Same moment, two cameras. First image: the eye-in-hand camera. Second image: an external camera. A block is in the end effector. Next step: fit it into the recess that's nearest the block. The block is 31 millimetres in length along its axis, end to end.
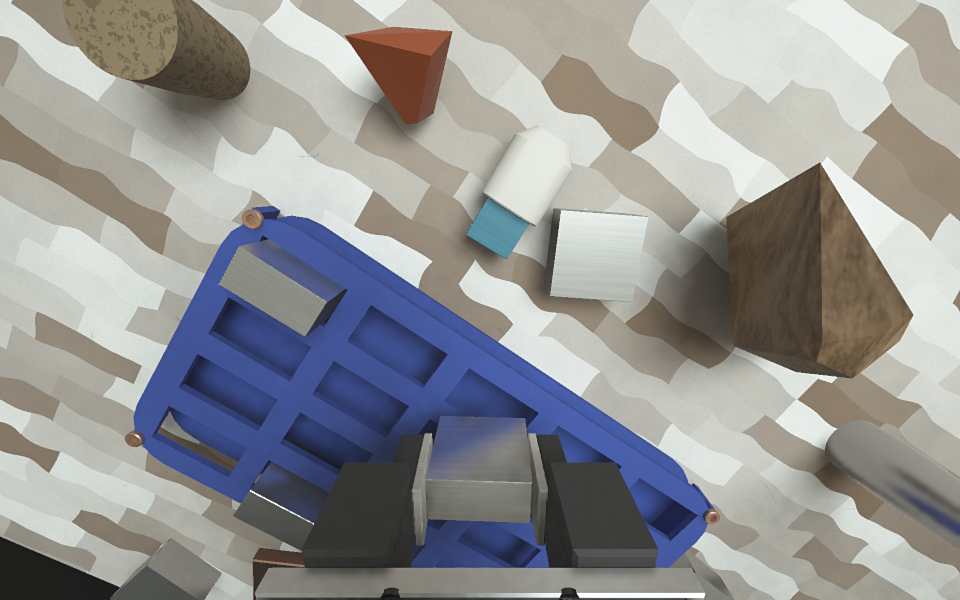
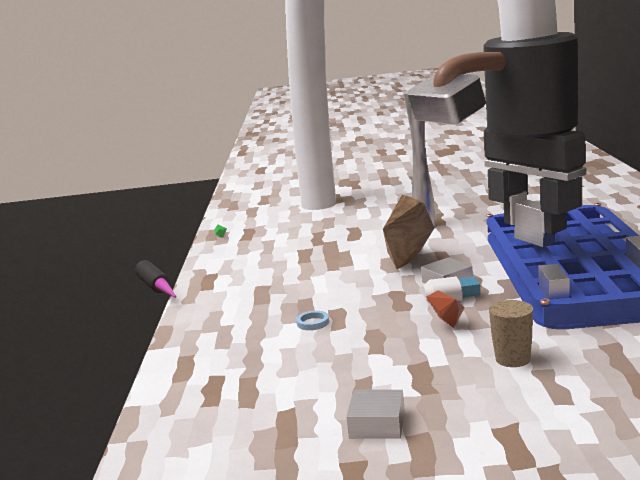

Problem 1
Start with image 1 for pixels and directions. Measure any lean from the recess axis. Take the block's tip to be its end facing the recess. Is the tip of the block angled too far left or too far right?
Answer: Too far right

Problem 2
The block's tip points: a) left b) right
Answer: b

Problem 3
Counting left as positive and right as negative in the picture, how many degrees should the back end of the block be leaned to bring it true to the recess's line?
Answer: -3°

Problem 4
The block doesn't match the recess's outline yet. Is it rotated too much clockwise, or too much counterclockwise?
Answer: It's rotated too much counterclockwise.

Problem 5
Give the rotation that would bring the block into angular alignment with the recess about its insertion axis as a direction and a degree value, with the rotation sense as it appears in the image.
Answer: clockwise 35 deg

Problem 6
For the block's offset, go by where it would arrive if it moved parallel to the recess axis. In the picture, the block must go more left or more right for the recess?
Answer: More right

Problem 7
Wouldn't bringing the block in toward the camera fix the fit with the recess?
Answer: Yes

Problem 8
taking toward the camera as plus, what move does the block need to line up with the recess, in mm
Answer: +5.2 mm

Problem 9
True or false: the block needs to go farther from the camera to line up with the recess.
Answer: False
